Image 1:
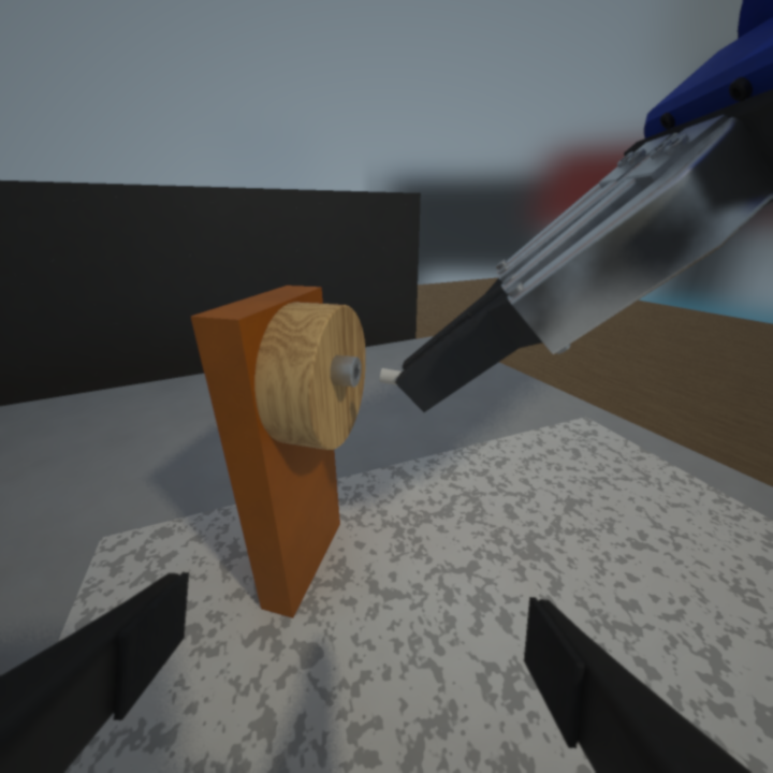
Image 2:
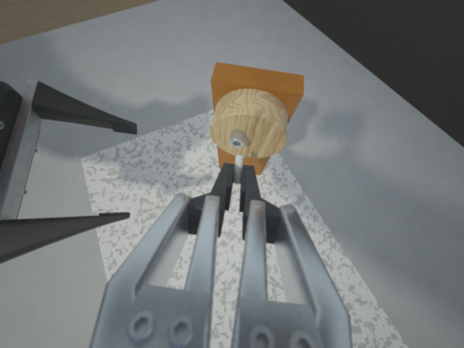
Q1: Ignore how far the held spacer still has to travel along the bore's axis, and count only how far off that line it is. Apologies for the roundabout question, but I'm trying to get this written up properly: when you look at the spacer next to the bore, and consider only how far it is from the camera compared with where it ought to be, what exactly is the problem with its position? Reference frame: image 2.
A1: It's too far from the camera
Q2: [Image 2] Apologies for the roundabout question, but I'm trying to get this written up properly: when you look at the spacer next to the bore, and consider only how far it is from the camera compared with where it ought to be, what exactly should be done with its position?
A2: Move it closer to the camera
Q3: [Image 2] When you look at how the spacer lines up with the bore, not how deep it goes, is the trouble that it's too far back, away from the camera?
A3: Yes
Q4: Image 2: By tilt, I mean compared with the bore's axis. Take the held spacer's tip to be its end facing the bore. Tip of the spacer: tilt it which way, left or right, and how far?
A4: 4° to the right
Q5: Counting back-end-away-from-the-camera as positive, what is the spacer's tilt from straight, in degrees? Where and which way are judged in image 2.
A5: 6 degrees
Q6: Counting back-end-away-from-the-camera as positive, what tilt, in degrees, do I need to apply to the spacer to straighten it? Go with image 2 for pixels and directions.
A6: -6 degrees
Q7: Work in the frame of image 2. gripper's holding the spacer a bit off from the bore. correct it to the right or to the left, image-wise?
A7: to the left
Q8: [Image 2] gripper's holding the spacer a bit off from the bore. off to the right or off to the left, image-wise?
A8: to the right
